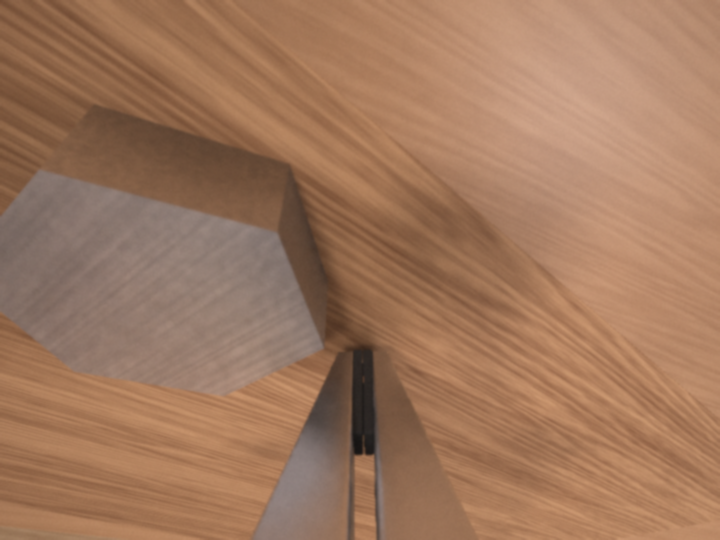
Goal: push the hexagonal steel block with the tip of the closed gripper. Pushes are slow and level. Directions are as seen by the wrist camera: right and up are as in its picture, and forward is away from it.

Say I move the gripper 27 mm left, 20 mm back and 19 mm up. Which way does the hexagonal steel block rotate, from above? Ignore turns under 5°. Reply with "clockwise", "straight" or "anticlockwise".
straight
